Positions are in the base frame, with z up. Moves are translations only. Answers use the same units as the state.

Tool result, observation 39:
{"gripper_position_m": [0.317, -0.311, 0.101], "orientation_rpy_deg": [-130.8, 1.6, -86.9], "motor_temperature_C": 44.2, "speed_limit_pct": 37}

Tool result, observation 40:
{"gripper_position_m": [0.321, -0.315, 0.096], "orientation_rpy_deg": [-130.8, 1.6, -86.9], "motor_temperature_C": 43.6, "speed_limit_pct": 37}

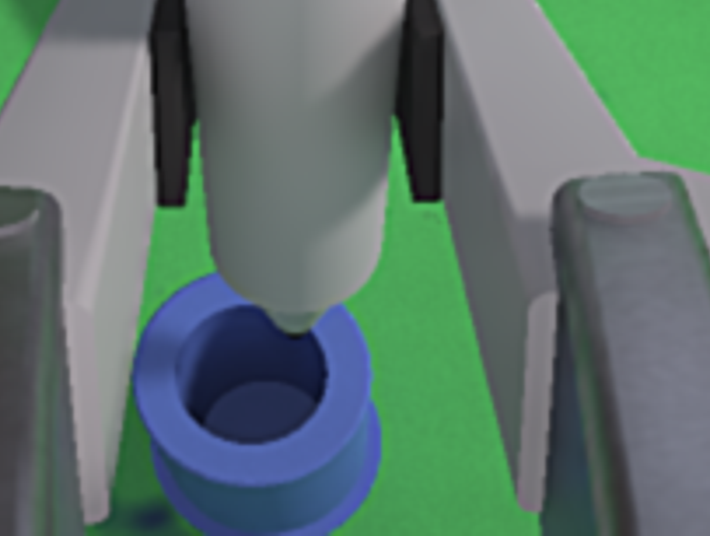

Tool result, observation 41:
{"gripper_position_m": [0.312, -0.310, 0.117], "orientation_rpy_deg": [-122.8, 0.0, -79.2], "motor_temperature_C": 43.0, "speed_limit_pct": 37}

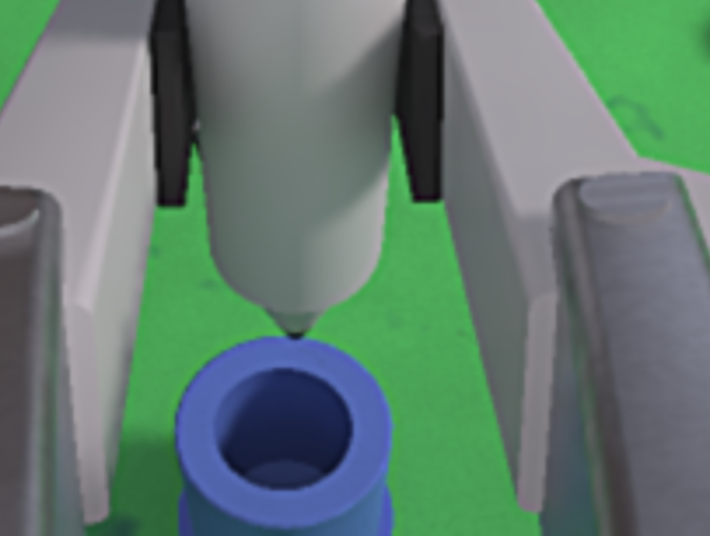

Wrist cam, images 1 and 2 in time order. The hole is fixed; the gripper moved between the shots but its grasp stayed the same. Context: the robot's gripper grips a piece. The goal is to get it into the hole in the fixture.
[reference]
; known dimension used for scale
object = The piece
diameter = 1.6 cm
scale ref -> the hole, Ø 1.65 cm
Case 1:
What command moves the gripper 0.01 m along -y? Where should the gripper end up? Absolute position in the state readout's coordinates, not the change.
[0.312, -0.320, 0.117]
